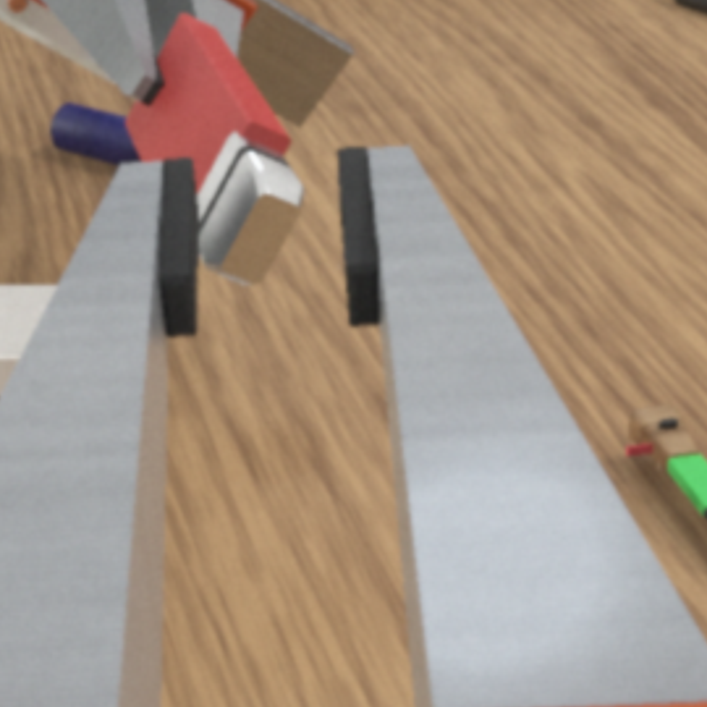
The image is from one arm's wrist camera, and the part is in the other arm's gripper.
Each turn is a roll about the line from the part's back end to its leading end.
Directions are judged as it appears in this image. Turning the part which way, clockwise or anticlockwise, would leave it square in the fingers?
clockwise
